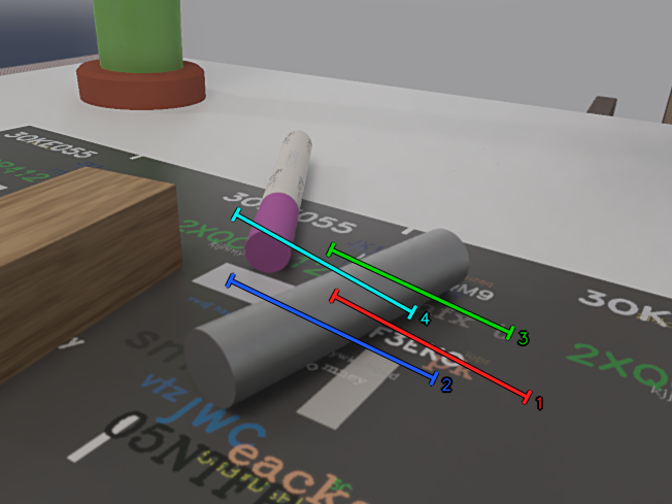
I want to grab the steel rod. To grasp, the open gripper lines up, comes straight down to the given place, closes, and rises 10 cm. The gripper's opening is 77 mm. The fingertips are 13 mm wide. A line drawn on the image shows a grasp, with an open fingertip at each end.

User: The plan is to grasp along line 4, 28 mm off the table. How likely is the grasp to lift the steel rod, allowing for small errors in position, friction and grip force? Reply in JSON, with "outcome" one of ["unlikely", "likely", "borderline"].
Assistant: {"outcome": "unlikely"}
